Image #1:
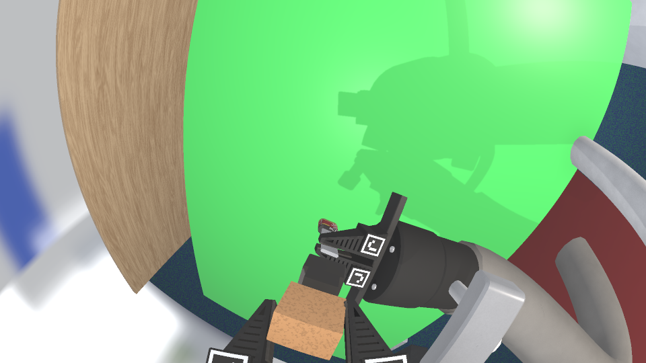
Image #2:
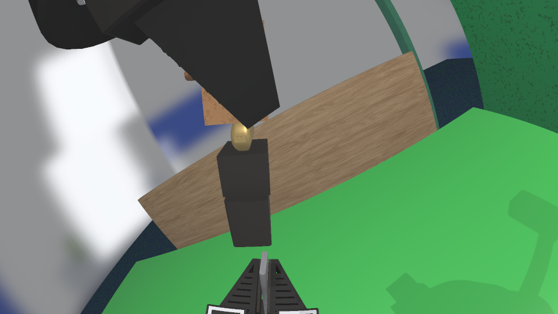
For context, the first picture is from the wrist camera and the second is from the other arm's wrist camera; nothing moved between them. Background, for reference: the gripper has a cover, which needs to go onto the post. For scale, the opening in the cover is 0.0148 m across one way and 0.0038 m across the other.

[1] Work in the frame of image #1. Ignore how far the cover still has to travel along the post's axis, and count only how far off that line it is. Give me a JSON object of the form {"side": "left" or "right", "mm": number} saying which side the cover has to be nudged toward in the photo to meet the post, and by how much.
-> {"side": "right", "mm": 3.5}

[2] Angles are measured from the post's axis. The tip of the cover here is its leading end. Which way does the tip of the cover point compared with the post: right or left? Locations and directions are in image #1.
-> Right

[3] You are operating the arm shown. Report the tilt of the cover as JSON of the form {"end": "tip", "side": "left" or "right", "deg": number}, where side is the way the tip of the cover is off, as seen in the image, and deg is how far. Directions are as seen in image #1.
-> {"end": "tip", "side": "right", "deg": 7}

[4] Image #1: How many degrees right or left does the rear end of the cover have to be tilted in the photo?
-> 7° right.

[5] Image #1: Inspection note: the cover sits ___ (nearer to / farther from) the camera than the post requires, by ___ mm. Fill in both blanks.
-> Farther from, 1.9 mm

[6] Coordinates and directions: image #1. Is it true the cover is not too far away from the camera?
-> No

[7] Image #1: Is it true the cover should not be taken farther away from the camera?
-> Yes

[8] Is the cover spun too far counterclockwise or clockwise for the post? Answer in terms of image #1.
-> Counterclockwise

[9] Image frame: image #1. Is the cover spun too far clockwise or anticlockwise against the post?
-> anticlockwise

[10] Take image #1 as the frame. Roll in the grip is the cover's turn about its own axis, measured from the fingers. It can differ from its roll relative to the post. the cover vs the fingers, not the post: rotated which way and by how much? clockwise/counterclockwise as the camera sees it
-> clockwise, 18°
